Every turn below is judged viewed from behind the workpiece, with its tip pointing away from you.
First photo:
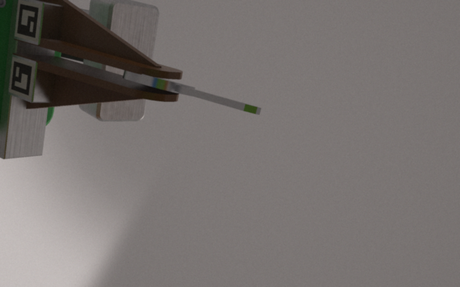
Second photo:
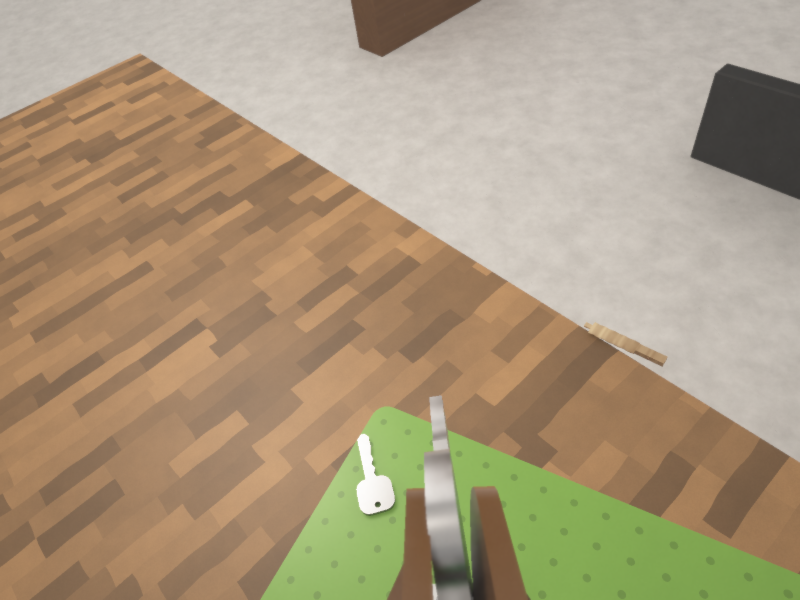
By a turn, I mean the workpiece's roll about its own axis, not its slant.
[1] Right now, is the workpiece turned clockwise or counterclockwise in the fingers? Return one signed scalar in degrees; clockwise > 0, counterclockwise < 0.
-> -7
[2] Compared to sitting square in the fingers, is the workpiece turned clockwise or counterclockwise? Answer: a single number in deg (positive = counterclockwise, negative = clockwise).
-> +7
